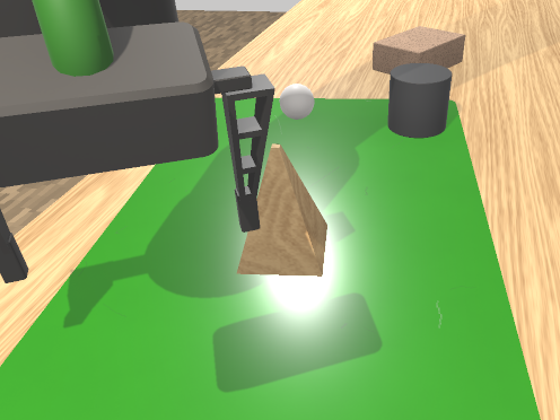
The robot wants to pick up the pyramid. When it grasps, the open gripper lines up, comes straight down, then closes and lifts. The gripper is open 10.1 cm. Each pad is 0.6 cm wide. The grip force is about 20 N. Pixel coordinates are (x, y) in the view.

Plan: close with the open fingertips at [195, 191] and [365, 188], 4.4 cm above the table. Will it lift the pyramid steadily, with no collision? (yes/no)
yes
